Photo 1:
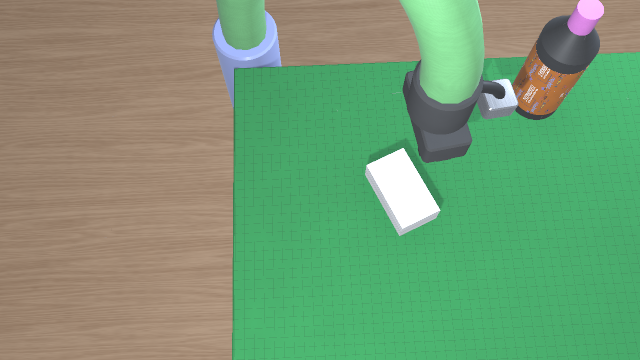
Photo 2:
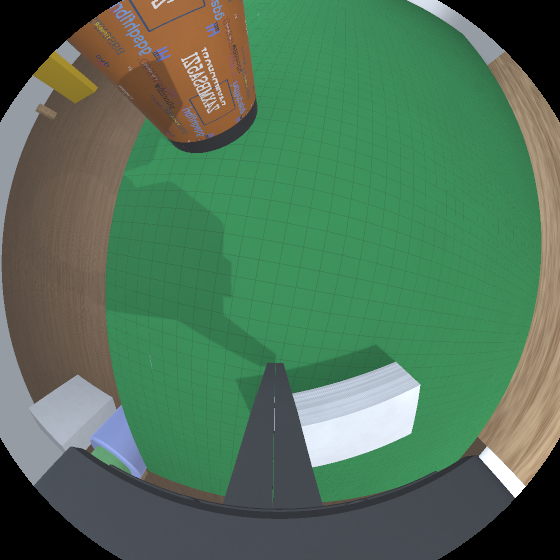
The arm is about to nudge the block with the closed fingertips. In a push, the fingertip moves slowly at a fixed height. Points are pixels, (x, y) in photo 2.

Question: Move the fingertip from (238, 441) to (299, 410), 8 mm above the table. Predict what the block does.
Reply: It slides, and turns clockwise by about 15° (seen from above).
